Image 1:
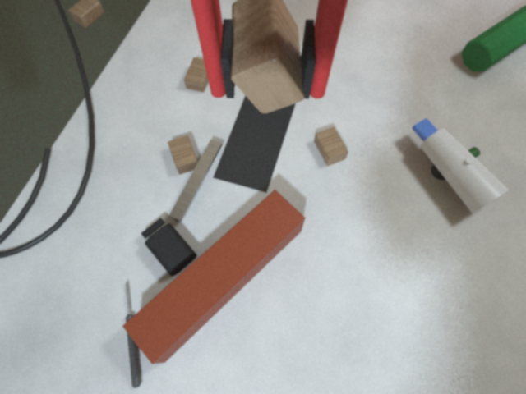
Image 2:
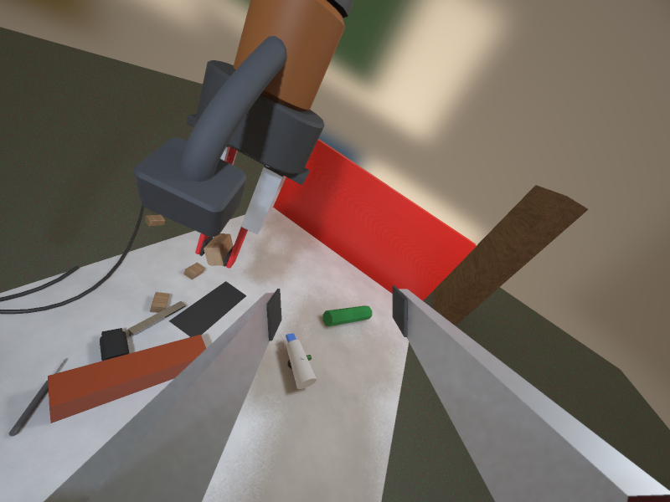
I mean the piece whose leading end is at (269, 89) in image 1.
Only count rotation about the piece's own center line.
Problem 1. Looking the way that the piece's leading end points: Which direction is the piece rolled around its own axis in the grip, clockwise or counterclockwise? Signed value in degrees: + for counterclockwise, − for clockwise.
-28
